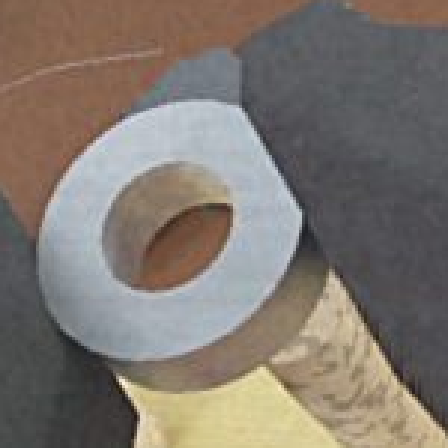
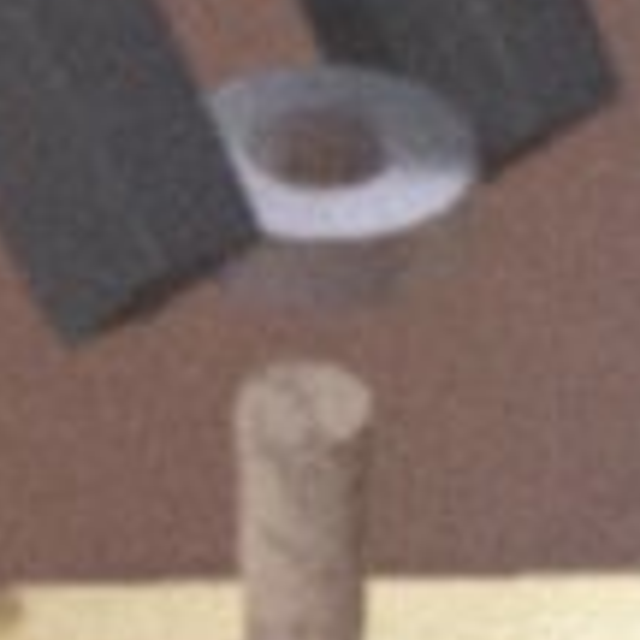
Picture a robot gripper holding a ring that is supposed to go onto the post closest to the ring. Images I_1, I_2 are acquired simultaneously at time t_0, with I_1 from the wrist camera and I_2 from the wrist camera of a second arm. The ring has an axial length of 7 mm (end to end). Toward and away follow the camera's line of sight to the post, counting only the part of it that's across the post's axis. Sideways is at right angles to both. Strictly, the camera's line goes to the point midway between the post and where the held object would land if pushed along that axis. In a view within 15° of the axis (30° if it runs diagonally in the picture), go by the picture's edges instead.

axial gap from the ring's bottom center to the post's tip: 15 mm
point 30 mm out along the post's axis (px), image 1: [149, 150]
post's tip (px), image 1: [286, 307]
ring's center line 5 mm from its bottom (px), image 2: [321, 170]
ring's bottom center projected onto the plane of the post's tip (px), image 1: [266, 333]
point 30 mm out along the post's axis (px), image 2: [301, 72]
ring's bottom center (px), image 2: [320, 225]
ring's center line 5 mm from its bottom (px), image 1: [177, 237]
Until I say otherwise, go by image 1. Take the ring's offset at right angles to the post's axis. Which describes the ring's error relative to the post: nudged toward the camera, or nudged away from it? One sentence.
It's nudged toward the camera.
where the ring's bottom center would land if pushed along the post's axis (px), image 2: [320, 383]
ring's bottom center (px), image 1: [202, 264]
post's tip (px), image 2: [303, 404]
